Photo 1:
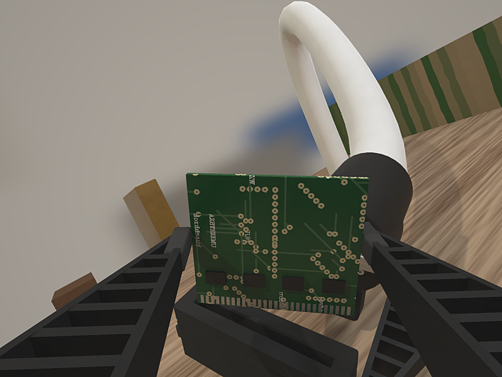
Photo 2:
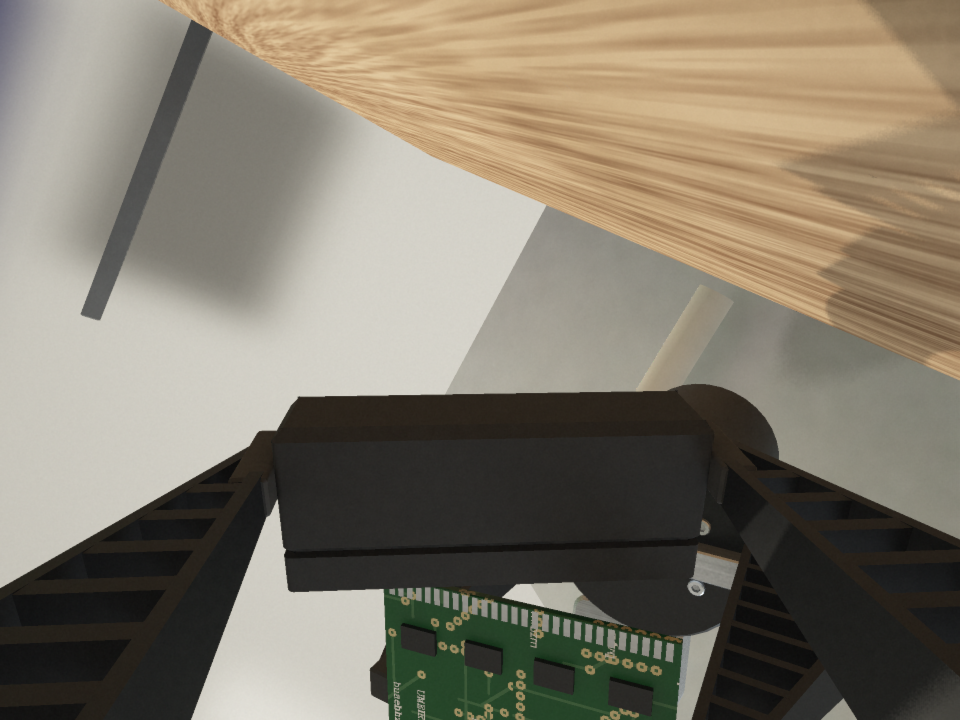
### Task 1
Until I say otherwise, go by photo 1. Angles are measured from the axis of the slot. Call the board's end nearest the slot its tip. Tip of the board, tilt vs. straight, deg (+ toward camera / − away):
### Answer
5°
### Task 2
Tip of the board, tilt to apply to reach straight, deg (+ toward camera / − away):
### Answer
-5°
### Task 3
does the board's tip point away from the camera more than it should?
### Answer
no
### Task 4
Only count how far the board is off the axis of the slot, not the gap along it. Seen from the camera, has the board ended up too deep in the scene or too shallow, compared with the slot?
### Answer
Too deep
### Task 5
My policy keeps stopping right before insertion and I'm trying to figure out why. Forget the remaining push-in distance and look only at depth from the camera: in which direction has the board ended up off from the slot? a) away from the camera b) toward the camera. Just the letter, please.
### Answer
a
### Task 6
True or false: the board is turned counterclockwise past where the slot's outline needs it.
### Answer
True
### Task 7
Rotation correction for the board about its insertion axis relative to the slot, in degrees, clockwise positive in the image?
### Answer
+25
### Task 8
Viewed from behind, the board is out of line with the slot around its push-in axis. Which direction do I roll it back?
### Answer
Clockwise
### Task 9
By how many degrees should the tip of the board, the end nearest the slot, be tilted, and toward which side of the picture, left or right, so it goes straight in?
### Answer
4° to the right
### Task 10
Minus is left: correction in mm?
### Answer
-7.0 mm
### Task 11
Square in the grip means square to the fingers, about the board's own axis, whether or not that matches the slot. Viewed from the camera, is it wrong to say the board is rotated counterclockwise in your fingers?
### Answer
Yes
